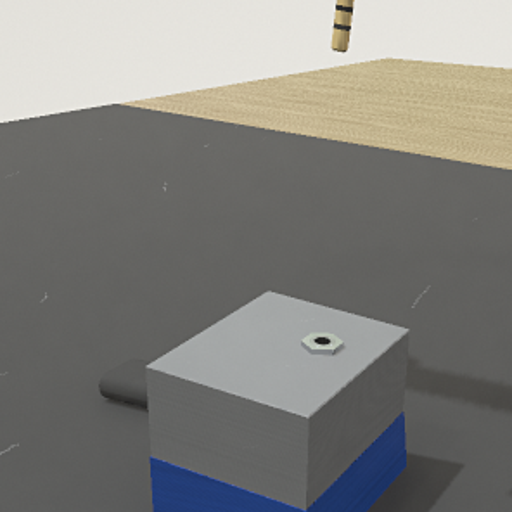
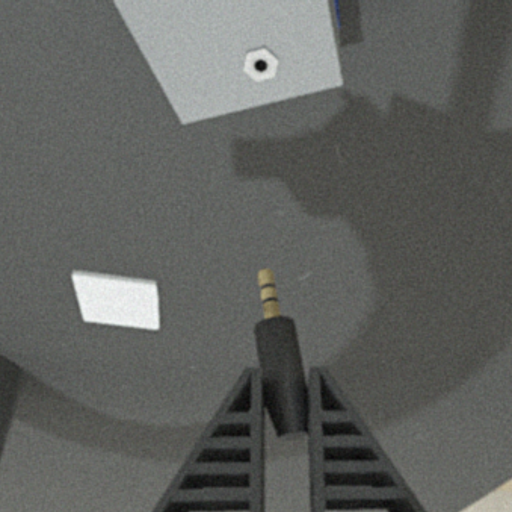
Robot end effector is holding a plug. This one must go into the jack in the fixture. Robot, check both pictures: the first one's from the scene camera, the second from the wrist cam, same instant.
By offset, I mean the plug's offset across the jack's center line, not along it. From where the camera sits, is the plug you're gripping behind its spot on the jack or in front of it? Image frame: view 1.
Behind

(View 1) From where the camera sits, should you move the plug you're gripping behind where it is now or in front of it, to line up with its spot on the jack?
In front

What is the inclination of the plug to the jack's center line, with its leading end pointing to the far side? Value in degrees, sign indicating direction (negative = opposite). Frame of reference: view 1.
-6.7
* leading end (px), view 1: (339, 51)
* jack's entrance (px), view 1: (322, 341)
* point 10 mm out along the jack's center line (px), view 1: (323, 302)
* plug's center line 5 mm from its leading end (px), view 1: (342, 25)
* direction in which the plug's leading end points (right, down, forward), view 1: [-0.17, 0.91, 0.38]
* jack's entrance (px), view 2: (260, 65)
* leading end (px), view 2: (265, 271)
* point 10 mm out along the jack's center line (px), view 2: (260, 92)
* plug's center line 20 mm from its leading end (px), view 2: (278, 351)
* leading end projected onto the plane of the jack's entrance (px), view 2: (265, 66)
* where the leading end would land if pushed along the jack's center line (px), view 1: (326, 339)

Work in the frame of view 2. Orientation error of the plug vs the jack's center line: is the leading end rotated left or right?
left

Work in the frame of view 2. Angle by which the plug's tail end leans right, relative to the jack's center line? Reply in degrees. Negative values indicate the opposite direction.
8.3
